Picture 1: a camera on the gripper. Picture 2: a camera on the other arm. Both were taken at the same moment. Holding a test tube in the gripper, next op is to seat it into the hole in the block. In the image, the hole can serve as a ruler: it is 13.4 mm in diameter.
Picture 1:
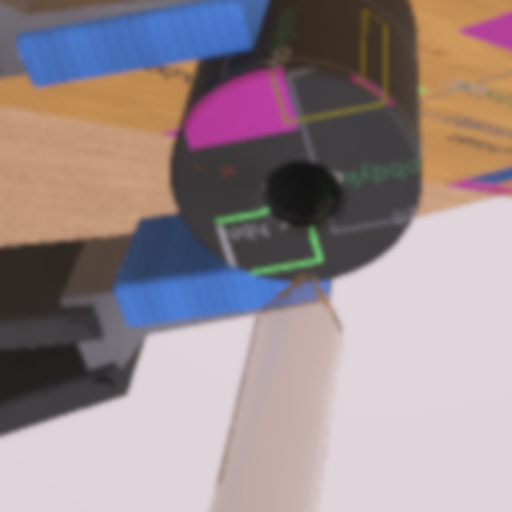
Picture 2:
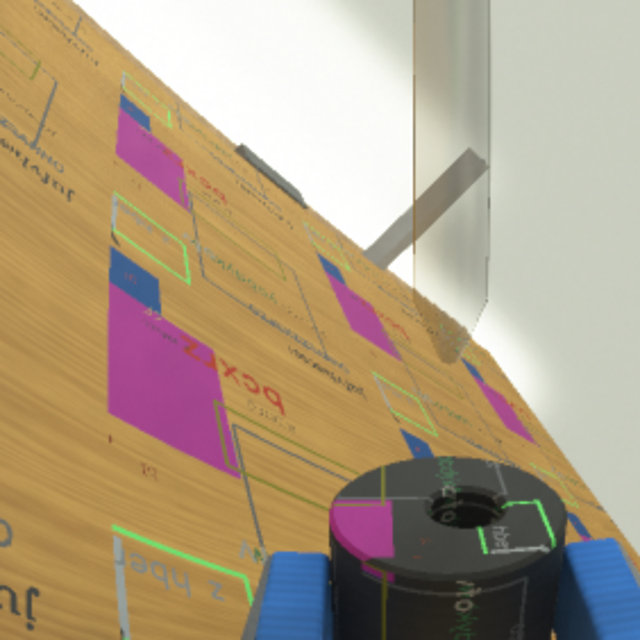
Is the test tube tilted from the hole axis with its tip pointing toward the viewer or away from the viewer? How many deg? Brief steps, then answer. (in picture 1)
Tip at (307, 281)
30 mm back along its center line: (280, 428)
If it were straight, that would be at (294, 427)
The difference has a component of 2.6 px away from the viewer
At about 5.96 px/mm, that's 2.6 / 5.96 = 0.4 mm
Its back end leans asin(0.4 / 30) = 1° that way, so its tip points toward the viewer
=> toward, 1°

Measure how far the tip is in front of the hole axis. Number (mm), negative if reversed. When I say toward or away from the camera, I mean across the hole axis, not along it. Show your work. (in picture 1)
Picture 1: tip at (307, 281), hole at (302, 197)
Picture 2: tip at (449, 360), hole at (465, 506)
Let g be the gap along the axis, d the offset away from picture 1's camera, and s the offset to the right in picture 1
s ≈ 2.3 mm
In picture 1 it looks 12.1 mm out along the axis: 0.56 g + 0.83 d - 0.01 s = 12.1
In picture 2 it looks 25.8 mm out along the axis: 0.84 g - 0.1 d + 0.53 s = 25.8
Solving: g = 28.7 mm, d = -4.8 mm
=> 4.8

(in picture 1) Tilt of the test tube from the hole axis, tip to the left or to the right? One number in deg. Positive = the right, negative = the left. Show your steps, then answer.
Tip at (307, 281)
30 mm back along its center line: (280, 428)
If it were straight, that would be at (294, 427)
The difference has a component of 13.6 px to the left
At about 7.86 px/mm, that's 13.6 / 7.86 = 1.7 mm
Its back end leans asin(1.7 / 30) = 3° that way, so its tip points to the right
=> 3
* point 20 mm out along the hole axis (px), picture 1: (294, 269)
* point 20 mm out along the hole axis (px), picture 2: (470, 411)
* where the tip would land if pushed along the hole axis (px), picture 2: (444, 497)
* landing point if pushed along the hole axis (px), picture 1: (317, 176)

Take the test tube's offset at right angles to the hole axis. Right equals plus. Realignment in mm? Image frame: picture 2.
3.9 mm

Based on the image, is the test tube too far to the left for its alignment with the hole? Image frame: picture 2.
Yes

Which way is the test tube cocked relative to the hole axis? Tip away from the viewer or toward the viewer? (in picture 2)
away

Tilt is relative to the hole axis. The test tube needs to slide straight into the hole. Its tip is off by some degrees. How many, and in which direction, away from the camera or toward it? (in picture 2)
3 degrees, away from the camera.

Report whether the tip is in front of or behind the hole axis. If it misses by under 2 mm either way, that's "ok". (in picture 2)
behind
